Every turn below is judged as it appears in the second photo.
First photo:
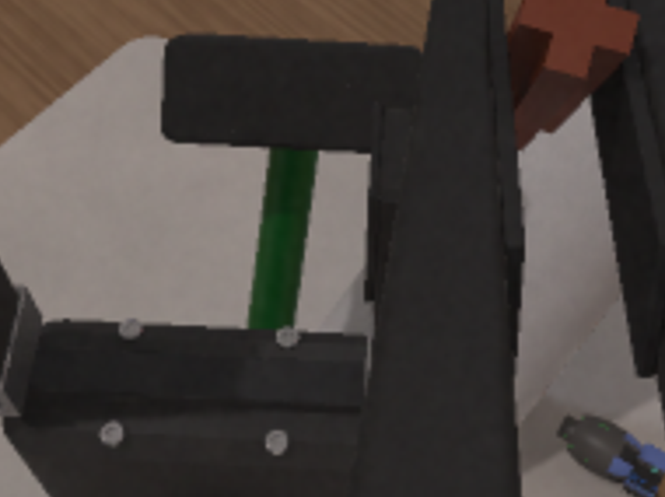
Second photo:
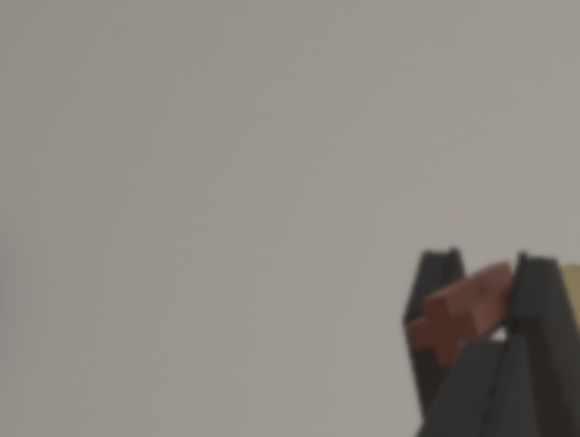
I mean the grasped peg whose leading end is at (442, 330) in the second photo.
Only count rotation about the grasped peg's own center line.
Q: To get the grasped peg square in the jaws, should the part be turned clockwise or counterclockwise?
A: Clockwise

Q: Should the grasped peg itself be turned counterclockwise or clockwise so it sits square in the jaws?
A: Clockwise
